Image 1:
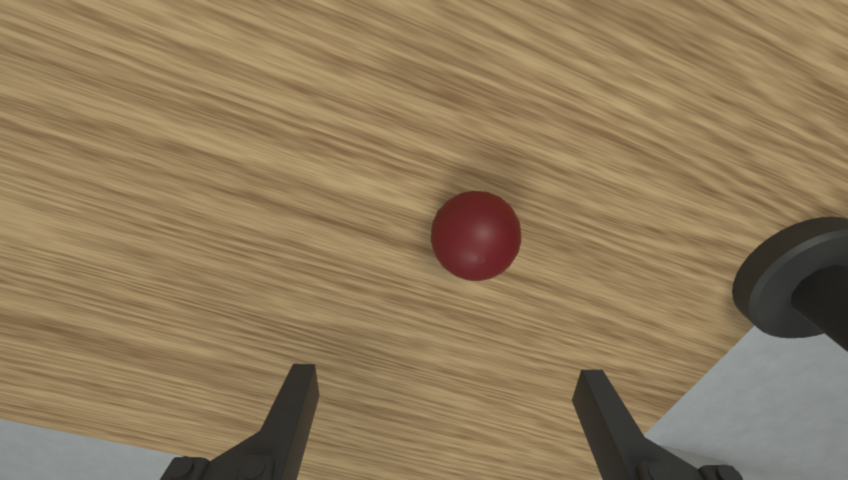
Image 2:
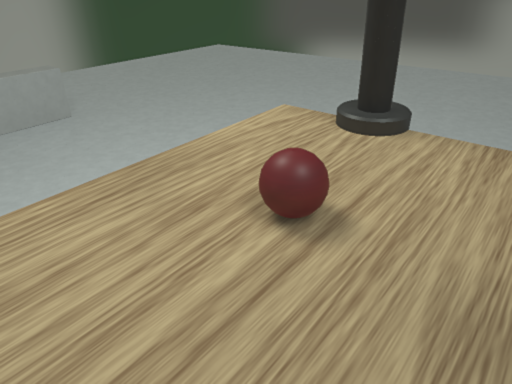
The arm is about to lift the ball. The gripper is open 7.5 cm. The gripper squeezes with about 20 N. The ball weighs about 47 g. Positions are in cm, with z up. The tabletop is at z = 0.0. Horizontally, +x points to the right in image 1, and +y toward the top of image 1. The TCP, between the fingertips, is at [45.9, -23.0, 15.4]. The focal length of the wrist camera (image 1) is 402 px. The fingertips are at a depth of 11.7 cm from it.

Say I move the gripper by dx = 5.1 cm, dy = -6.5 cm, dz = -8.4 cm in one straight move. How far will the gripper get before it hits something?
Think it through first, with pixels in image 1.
Path of the gripper's tip: [447, 383] to [528, 343]
Height above the table: 15.4 cm to 7.0 cm
Nothing is in the way.
Answer: All the way
